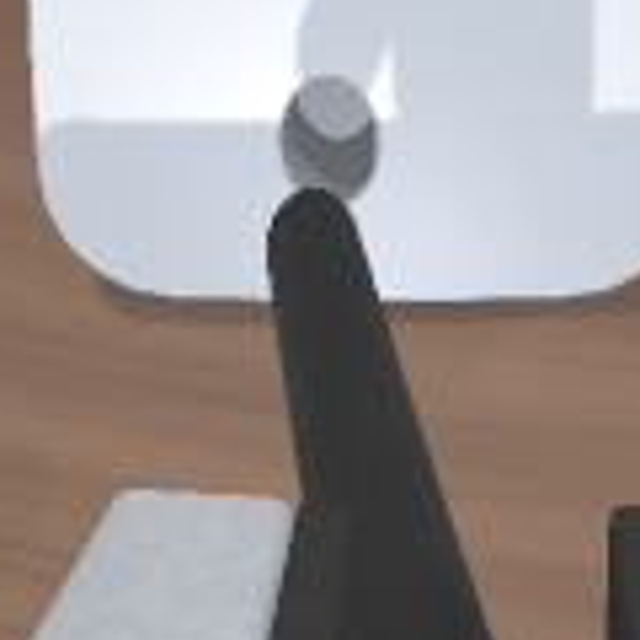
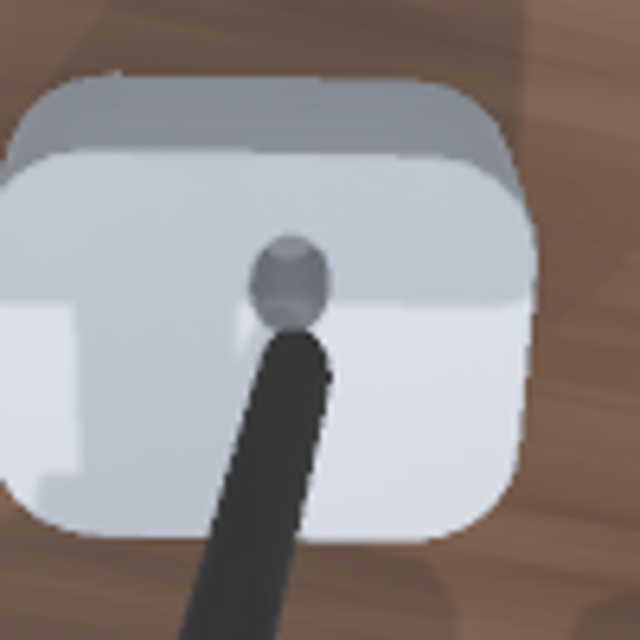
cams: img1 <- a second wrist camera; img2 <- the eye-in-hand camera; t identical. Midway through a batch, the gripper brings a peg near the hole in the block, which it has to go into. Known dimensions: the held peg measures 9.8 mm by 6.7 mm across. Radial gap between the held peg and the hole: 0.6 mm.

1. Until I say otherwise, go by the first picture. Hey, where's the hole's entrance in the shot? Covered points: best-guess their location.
[328, 143]

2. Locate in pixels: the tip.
[313, 252]

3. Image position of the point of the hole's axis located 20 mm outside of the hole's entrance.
[316, 228]

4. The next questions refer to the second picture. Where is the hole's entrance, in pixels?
[290, 287]

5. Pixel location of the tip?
[294, 376]

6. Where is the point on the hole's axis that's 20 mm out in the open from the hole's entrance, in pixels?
[292, 381]

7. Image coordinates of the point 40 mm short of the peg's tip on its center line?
[227, 636]

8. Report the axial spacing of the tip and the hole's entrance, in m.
0.0214 m

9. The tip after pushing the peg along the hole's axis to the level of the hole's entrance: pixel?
[291, 275]

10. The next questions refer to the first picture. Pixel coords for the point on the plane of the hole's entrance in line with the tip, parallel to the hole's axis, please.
[327, 158]

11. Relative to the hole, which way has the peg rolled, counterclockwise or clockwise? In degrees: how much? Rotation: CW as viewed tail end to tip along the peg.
0°

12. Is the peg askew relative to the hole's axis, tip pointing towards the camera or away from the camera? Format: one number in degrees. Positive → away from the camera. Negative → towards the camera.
1

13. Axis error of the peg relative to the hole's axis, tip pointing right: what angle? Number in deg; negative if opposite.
-8

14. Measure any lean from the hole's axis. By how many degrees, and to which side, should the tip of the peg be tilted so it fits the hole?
8° to the right

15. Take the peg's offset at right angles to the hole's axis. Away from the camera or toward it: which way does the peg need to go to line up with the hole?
toward

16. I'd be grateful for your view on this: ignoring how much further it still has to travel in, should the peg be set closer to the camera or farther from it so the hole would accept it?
closer
